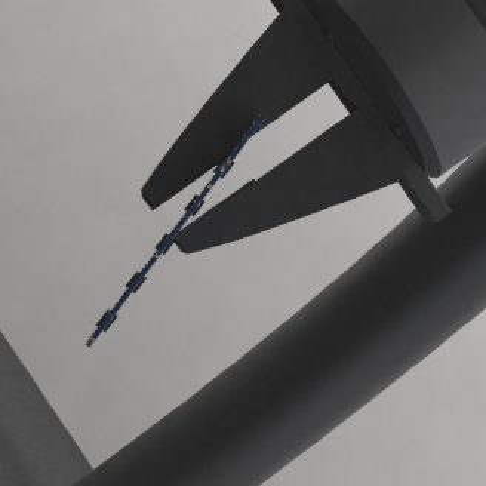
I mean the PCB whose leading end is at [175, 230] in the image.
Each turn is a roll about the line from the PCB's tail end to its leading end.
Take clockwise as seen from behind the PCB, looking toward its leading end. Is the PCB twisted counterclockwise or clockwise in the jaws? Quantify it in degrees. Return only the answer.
Clockwise, 17 degrees
